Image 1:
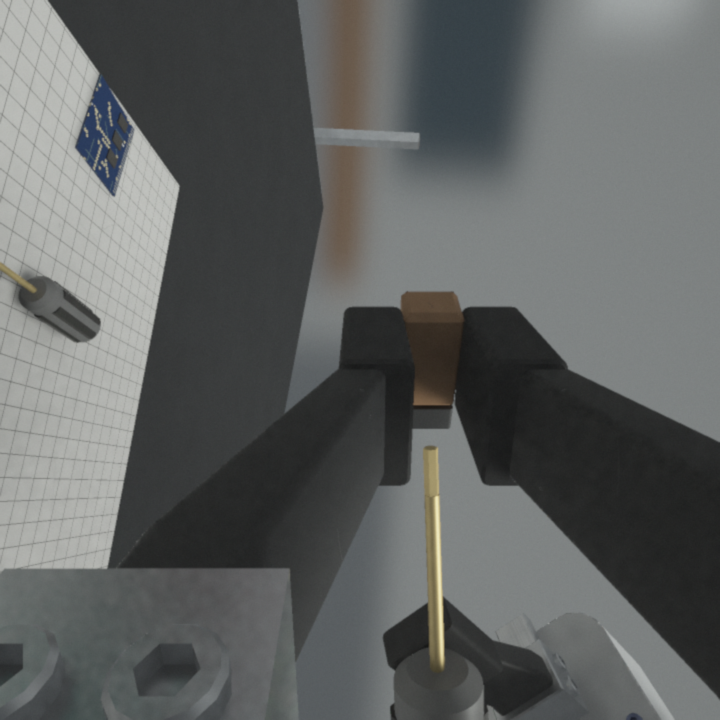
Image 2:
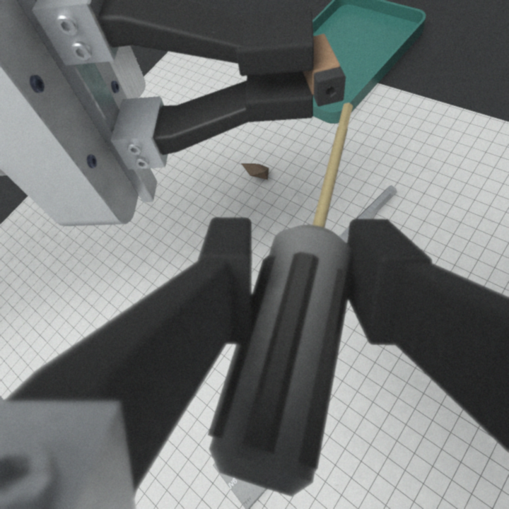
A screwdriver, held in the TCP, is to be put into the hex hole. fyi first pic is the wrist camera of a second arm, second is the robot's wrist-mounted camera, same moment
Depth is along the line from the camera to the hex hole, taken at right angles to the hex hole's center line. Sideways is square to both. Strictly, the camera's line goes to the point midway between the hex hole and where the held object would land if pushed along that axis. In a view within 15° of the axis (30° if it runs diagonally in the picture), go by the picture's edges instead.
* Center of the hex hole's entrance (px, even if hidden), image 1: [422, 412]
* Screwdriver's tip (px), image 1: [430, 447]
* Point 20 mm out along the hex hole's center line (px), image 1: [415, 484]
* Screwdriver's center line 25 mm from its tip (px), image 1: [433, 561]
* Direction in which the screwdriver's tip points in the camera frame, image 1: [-0.05, -0.99, -0.15]
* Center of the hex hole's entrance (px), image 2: [331, 91]
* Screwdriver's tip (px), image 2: [347, 106]
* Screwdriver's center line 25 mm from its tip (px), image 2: [333, 166]
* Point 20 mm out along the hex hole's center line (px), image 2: [351, 135]
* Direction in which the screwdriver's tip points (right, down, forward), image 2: [0.27, -0.83, 0.48]
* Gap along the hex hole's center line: 10.9 mm
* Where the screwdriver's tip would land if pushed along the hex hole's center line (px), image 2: [337, 83]
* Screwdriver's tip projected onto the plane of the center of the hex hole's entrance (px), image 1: [434, 406]
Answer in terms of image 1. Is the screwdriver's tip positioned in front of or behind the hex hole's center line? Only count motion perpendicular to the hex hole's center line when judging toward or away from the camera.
Behind
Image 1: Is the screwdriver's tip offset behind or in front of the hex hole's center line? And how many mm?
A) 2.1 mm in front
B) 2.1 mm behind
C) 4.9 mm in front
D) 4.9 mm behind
B
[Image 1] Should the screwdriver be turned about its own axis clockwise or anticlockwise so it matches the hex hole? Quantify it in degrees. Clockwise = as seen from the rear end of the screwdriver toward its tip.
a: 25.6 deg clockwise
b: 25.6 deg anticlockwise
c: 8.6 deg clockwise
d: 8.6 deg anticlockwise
d
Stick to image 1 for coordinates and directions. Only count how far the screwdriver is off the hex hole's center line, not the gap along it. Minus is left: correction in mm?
-2.2 mm
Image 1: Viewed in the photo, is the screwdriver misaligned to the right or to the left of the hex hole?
Right
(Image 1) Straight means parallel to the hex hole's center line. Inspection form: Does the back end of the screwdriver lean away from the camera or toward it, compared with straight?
The back end leans 26.4° toward the camera.
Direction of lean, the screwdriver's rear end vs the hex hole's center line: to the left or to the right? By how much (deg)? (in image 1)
7.1 deg right
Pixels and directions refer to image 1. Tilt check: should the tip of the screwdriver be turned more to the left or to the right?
right
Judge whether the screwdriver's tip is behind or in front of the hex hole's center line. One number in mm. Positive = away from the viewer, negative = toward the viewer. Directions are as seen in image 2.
-1.6
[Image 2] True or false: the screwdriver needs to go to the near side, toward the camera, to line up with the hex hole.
False
